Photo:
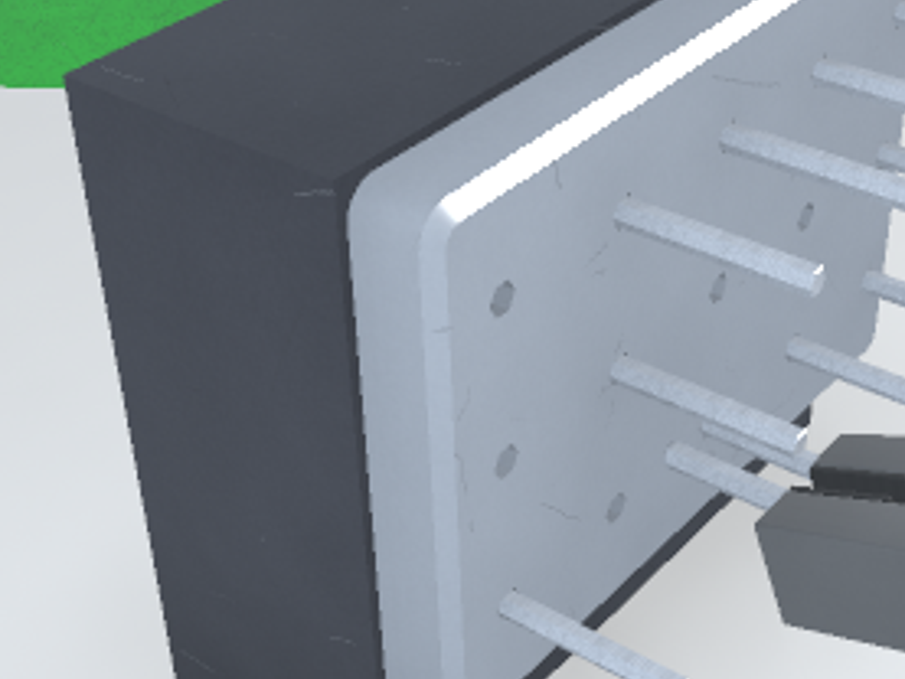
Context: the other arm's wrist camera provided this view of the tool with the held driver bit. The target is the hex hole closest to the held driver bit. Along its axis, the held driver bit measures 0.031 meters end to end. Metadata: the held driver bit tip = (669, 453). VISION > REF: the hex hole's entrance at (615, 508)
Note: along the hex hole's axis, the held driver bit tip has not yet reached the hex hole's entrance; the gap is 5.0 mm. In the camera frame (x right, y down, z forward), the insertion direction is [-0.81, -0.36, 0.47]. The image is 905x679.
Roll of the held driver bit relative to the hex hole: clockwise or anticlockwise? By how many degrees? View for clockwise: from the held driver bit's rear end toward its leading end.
Hard to tell from this view: probably between 11 deg clockwise and 42 deg anticlockwise. A closer look or another angle would help.
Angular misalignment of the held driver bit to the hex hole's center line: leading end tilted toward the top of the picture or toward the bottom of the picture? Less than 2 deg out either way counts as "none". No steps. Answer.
none
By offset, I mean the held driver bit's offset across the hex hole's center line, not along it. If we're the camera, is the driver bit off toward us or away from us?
toward us
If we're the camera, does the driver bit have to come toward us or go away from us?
away from us
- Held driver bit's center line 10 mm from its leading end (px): (734, 481)
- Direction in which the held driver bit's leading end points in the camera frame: [-0.81, -0.36, 0.47]
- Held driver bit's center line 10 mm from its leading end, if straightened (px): (734, 481)
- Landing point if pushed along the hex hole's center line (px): (637, 439)
